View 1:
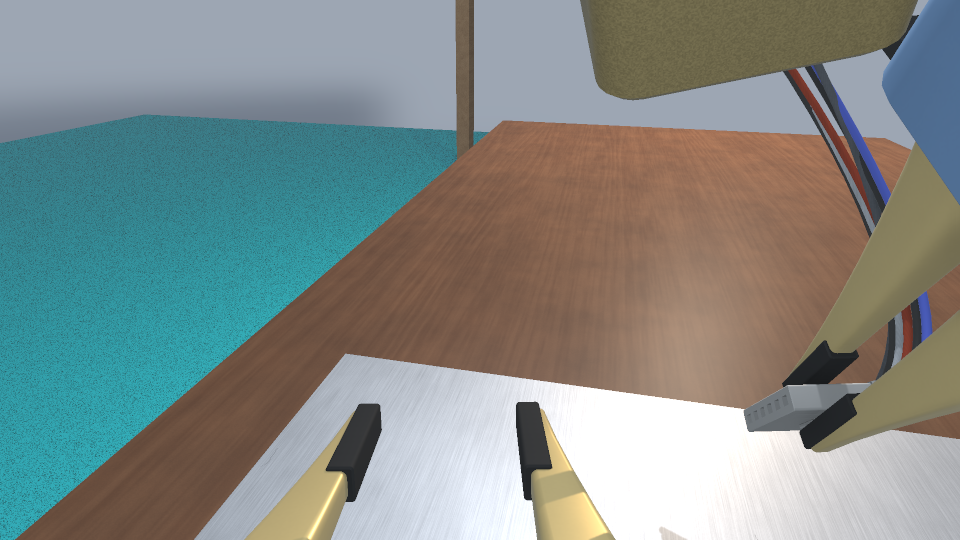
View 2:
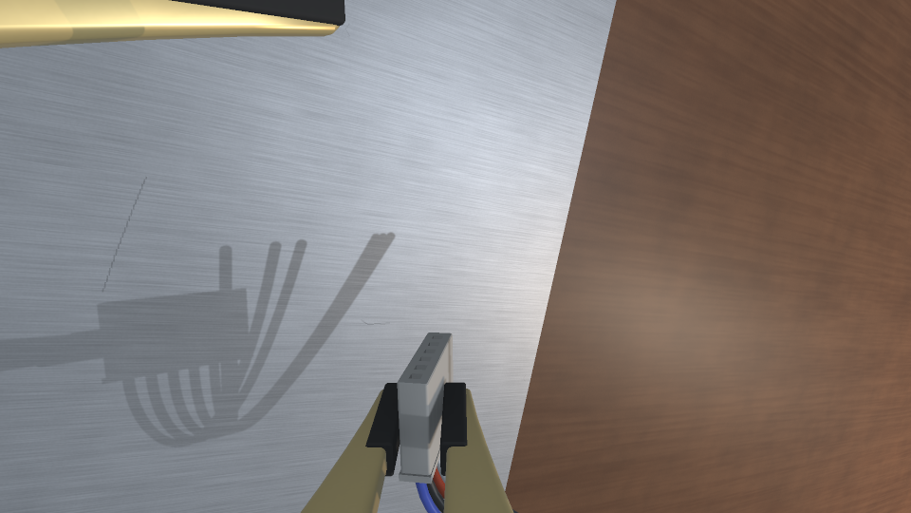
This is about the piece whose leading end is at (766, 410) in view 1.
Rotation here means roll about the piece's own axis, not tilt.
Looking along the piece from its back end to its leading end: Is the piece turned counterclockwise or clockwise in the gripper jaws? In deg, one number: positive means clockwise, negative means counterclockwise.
-9
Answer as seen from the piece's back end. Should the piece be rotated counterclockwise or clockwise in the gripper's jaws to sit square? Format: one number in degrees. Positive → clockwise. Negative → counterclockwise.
9
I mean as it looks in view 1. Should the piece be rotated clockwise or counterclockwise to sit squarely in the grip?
Counterclockwise
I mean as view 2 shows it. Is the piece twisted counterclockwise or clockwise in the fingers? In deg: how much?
Clockwise, 9°
